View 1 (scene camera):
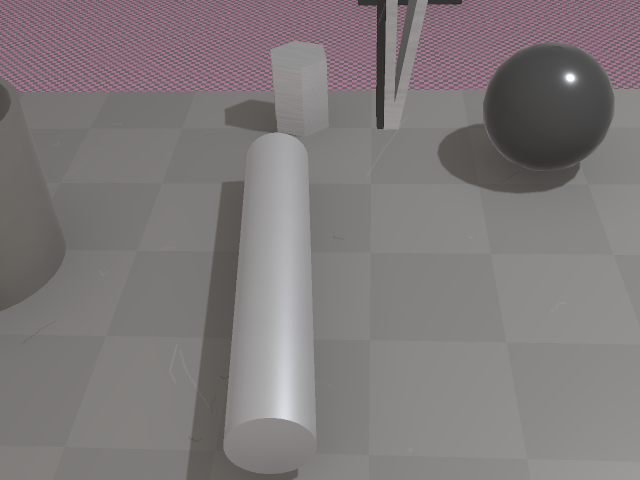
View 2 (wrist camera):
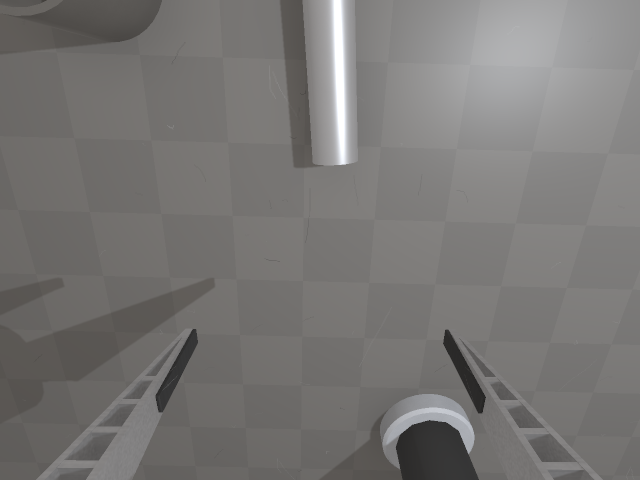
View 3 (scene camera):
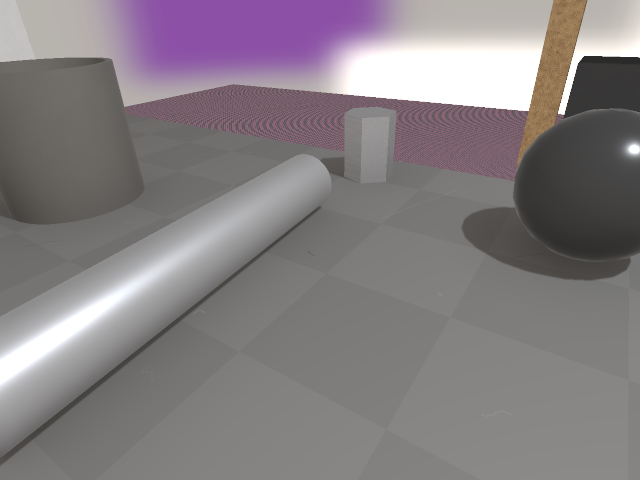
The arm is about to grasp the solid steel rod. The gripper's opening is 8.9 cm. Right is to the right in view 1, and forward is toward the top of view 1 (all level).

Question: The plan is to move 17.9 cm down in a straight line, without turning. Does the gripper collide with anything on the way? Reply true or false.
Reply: true
